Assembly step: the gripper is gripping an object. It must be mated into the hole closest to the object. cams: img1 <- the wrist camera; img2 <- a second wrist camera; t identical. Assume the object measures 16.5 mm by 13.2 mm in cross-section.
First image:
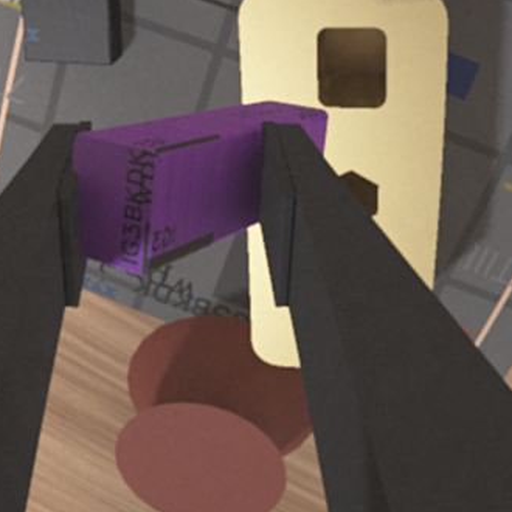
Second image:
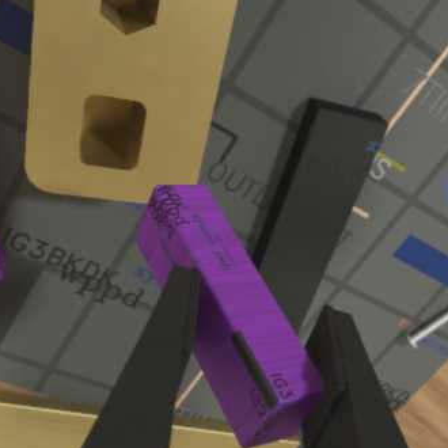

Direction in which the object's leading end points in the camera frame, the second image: [-0.43, -0.78, 0.46]
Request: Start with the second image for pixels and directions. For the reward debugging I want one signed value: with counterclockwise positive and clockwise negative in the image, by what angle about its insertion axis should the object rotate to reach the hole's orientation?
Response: 4°
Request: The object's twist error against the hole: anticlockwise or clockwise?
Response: The twist error is clockwise.
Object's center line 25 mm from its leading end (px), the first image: (226,168)
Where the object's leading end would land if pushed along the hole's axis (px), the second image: (146,133)
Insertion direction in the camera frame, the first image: [0.24, -0.40, 0.88]
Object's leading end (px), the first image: (291,148)
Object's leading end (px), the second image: (169,212)
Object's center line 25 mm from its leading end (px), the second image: (216,296)
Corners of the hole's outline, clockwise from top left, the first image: (315,26), (387,27), (386,109), (317,107)
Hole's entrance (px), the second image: (112,133)
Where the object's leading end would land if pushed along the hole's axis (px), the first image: (313,74)
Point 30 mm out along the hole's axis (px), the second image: (122,184)
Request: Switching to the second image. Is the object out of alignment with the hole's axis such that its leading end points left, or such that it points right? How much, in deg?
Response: 11 deg left
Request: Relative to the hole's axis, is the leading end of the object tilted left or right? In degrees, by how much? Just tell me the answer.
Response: 11 deg left
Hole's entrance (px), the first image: (351,68)
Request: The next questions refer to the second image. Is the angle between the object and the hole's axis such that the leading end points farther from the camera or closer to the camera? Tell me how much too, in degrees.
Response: 20 deg closer
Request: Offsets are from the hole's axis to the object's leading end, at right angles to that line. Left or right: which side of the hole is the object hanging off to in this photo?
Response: right
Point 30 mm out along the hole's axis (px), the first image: (345,113)
